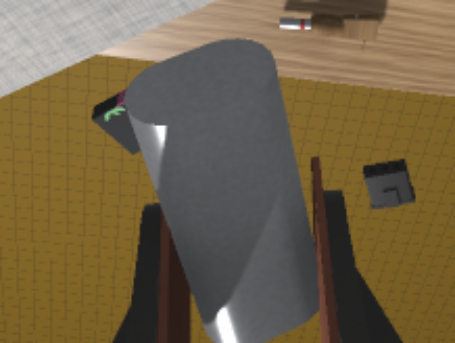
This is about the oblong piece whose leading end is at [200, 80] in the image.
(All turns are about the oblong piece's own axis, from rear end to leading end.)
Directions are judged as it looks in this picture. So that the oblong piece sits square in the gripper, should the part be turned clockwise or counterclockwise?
Clockwise

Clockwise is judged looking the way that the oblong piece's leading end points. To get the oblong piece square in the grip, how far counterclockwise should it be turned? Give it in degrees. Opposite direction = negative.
20
